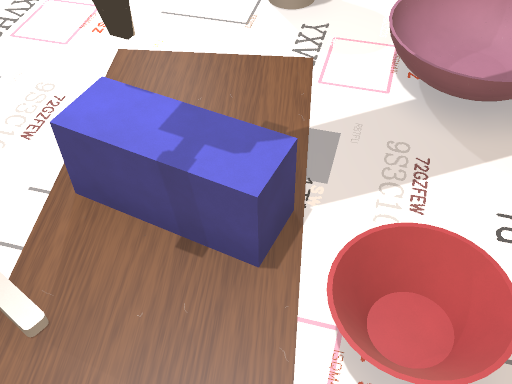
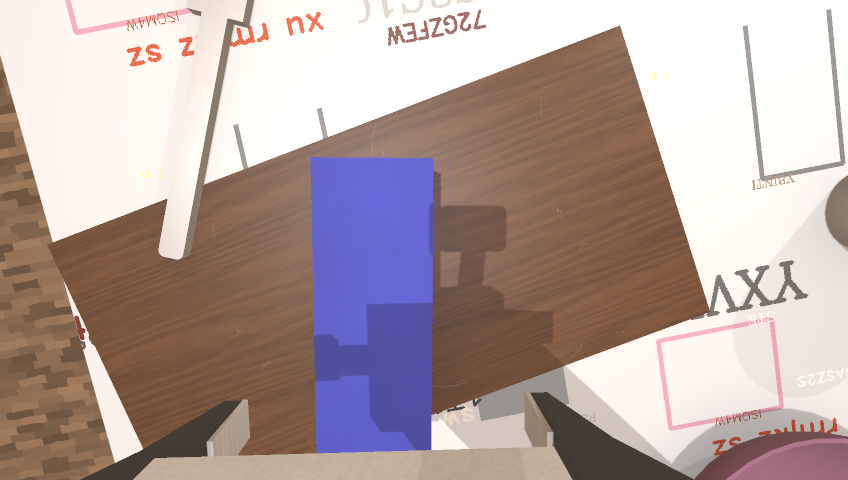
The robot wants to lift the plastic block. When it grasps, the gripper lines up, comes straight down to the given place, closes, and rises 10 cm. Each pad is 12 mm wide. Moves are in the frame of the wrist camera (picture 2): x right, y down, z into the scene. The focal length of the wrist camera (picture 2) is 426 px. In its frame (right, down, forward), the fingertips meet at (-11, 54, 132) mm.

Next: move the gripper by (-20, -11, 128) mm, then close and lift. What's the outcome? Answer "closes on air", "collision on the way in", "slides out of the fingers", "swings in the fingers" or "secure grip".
secure grip

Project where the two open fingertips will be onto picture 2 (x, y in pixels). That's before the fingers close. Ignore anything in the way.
(303, 312) and (442, 309)

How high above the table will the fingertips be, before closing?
44 mm

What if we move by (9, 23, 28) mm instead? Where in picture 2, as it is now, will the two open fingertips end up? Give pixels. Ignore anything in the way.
(305, 449) and (531, 442)

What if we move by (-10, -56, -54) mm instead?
(71, 232) and (535, 223)

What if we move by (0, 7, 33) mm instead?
(284, 401) and (504, 395)

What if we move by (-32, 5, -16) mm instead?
(107, 459) and (421, 450)
